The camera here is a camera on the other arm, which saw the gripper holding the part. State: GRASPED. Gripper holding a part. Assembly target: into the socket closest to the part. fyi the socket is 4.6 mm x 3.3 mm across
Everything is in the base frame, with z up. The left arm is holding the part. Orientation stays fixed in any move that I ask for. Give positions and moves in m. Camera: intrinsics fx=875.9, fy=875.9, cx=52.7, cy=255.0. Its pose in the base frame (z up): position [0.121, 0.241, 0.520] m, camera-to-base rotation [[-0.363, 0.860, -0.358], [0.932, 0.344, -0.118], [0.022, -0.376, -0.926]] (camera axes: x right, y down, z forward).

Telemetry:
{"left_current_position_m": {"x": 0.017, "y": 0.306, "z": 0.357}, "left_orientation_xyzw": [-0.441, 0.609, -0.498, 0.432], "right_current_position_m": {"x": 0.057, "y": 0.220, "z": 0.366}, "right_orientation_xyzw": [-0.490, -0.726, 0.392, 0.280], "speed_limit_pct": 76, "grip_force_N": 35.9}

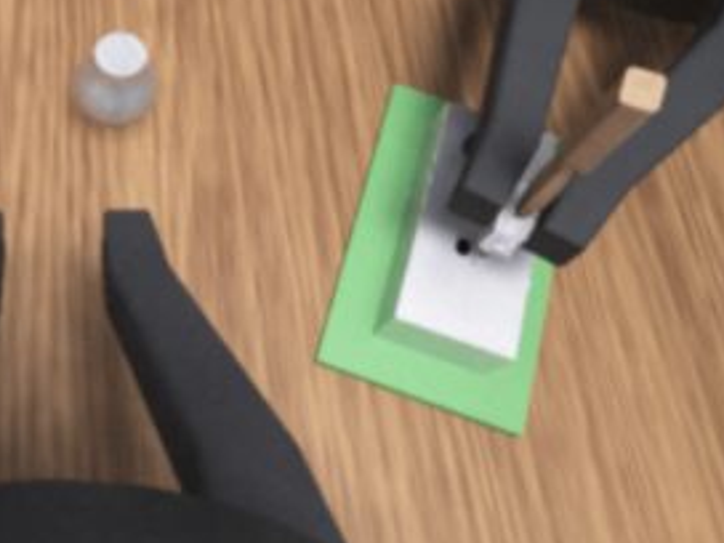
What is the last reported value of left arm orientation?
[-0.441, 0.609, -0.498, 0.432]

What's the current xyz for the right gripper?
{"x": 0.057, "y": 0.220, "z": 0.366}

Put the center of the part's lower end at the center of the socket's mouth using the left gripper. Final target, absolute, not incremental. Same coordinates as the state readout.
{"x": 0.018, "y": 0.302, "z": 0.356}
